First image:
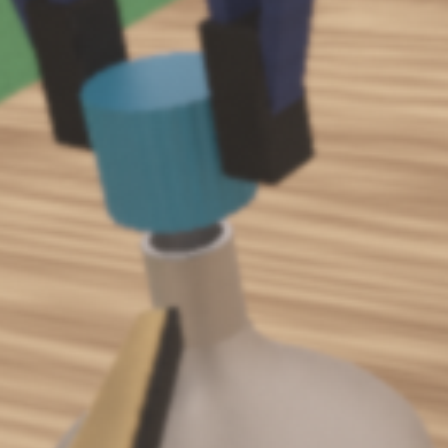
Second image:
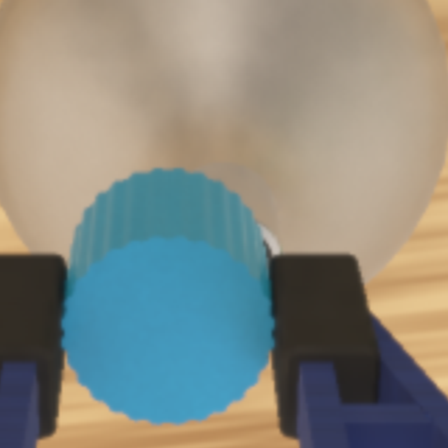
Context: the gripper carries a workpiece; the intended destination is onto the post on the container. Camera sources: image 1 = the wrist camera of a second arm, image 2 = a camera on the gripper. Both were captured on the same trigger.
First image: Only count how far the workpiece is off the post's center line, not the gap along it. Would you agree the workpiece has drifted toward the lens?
Yes
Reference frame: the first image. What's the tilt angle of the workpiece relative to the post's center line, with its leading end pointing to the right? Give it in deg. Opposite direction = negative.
0
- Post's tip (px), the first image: (186, 235)
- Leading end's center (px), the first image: (183, 196)
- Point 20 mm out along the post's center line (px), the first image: (158, 90)
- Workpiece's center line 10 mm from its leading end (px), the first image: (169, 120)
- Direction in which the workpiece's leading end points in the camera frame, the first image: [0.09, 0.90, 0.43]
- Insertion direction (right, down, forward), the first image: [0.09, 0.90, 0.43]
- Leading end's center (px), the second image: (168, 258)
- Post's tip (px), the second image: (225, 266)
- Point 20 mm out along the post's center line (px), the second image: (232, 363)
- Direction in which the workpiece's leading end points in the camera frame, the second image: [0.00, -0.45, 0.89]
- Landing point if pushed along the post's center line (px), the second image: (168, 219)
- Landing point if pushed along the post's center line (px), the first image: (195, 262)
